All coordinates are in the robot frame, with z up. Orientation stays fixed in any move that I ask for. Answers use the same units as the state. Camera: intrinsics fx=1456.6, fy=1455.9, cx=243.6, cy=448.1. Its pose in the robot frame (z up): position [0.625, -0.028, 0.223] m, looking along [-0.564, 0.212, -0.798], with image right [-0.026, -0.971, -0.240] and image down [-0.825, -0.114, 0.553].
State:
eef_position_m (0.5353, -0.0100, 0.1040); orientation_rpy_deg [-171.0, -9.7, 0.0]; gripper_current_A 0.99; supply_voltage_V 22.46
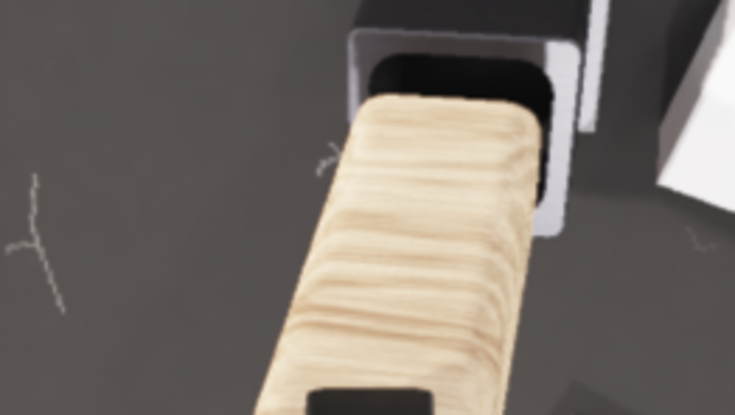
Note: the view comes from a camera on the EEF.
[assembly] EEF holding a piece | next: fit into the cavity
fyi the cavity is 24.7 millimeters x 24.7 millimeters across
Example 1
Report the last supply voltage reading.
22.46 V
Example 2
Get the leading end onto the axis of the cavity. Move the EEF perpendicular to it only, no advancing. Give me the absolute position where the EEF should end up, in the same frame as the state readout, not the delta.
(0.5354, -0.0105, 0.1040)
